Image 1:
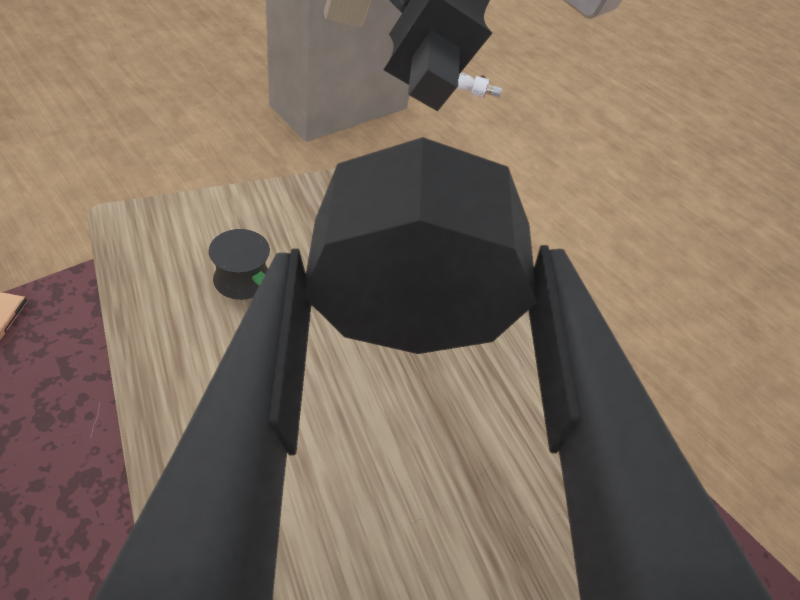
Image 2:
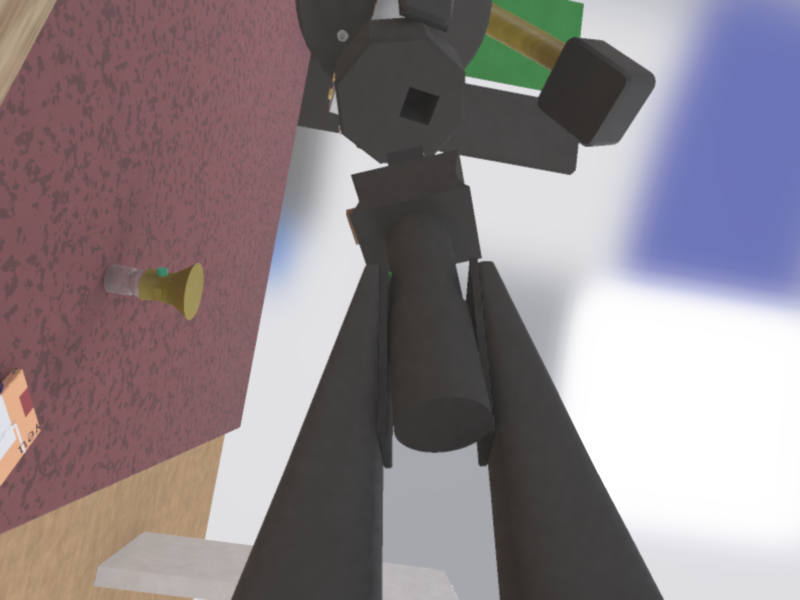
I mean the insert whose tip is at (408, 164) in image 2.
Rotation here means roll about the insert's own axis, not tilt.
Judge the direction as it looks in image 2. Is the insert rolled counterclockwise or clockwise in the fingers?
counterclockwise
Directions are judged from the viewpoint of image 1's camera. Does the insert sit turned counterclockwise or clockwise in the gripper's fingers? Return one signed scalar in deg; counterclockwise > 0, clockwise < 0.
-10.5
